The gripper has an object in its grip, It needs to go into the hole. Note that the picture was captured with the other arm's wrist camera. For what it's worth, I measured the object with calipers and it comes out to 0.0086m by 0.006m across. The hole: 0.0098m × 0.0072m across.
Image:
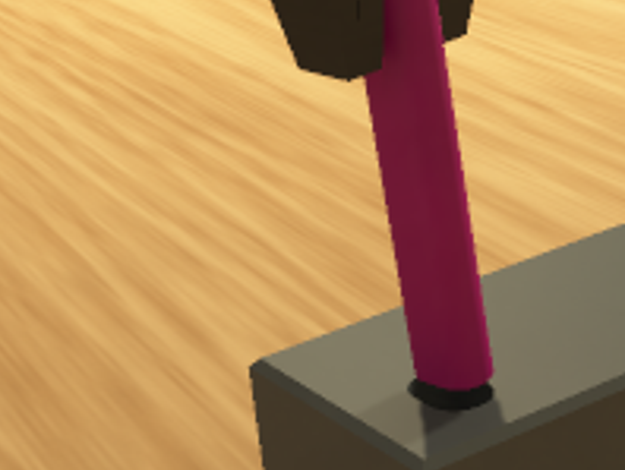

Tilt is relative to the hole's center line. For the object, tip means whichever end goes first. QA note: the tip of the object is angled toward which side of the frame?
Right

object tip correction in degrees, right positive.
-3.3

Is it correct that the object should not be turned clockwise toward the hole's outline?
No

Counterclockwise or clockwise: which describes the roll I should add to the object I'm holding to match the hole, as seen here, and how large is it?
Clockwise, 11.6°.

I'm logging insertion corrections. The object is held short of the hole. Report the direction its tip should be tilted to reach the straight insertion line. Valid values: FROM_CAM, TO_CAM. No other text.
TO_CAM

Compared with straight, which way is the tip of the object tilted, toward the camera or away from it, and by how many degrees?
Away from the camera, 2.4°

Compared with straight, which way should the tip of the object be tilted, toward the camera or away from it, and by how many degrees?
Toward the camera, 2.4°
